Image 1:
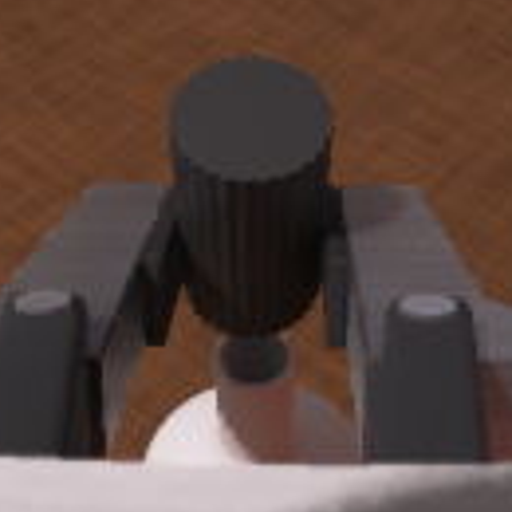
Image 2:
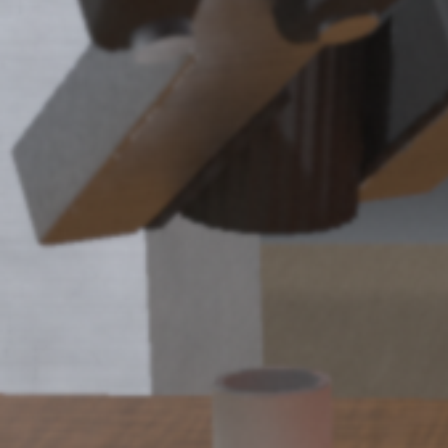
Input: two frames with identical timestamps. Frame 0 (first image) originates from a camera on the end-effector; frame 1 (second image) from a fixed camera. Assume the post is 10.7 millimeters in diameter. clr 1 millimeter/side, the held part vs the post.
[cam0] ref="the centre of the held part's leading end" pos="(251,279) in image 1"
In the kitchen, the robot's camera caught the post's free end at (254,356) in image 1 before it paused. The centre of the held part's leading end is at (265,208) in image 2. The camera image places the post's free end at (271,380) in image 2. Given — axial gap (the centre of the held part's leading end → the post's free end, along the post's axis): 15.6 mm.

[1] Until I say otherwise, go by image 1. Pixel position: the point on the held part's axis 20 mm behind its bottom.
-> (251,177)
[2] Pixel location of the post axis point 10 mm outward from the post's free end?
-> (253,308)
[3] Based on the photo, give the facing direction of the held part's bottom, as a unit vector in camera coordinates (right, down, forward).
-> [-0.04, 0.62, 0.78]
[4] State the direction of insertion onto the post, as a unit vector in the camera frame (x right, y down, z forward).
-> [-0.03, 0.72, 0.70]
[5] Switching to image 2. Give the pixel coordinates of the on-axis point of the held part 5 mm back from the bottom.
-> (267,153)
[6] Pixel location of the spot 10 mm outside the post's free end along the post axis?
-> (268,270)
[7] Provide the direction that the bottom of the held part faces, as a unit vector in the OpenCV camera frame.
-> [-0.04, 0.94, 0.33]
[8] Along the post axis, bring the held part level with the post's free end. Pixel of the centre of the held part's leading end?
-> (270,380)
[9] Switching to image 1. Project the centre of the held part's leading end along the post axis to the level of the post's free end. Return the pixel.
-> (253,356)
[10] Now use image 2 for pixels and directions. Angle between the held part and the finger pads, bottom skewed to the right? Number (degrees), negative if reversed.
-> -1
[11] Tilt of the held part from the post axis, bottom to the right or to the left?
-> Left
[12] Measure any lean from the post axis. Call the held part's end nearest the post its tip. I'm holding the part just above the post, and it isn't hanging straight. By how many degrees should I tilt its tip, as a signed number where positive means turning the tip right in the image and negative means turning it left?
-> 4°
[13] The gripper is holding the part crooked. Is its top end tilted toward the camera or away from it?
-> toward
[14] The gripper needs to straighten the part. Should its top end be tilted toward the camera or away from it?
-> away
